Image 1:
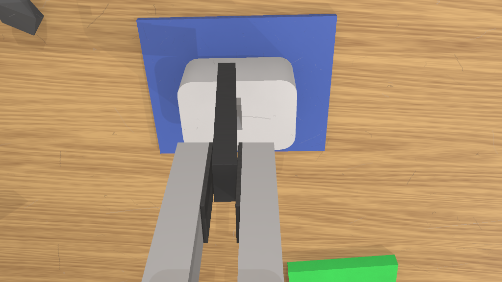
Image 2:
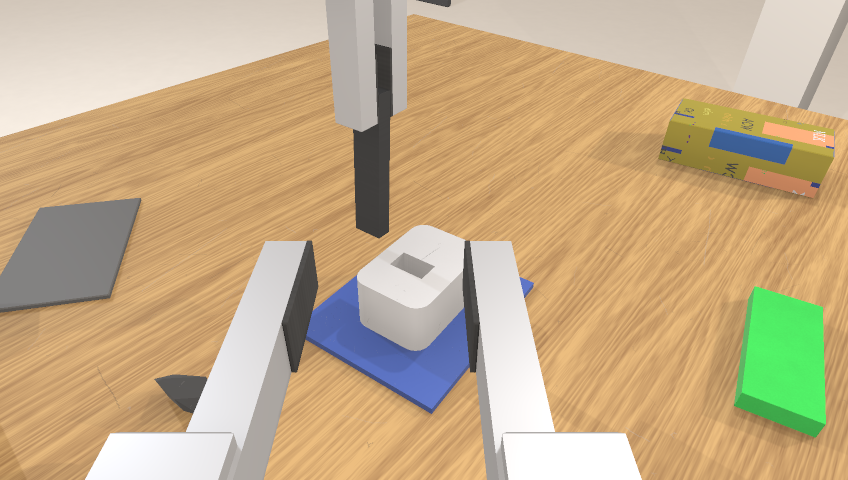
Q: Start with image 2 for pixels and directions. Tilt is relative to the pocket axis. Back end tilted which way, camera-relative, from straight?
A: Away from the camera.

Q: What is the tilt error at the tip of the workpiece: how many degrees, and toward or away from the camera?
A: 2° toward the camera

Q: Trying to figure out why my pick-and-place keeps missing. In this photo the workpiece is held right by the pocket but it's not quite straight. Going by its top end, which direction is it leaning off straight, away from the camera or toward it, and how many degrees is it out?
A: Away from the camera, 2°

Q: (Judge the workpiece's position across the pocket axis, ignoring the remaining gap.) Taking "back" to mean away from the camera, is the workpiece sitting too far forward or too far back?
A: too far back

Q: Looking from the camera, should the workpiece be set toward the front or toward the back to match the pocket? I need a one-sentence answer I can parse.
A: It should be set toward the front.

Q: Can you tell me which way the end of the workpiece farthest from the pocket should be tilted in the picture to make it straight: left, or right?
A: Left

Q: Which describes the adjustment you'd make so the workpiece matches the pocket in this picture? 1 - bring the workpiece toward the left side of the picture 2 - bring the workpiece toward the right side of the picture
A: 2

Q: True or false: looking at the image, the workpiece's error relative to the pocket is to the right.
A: False

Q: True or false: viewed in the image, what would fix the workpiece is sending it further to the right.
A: True
